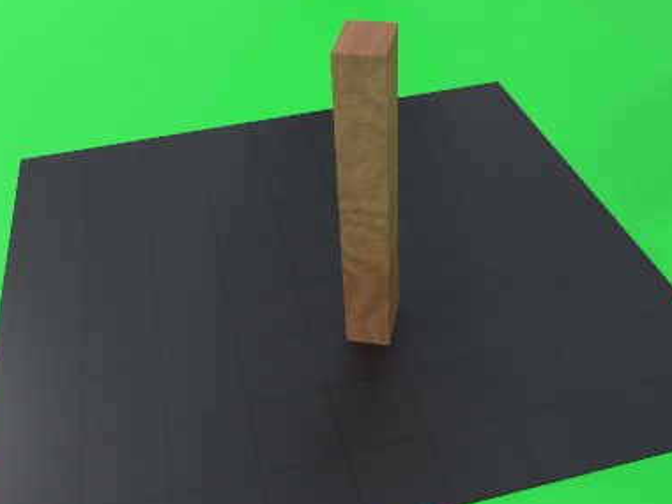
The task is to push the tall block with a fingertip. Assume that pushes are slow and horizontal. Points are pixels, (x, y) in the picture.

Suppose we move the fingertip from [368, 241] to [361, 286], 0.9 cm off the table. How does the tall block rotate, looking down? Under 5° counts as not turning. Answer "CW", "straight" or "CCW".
CCW
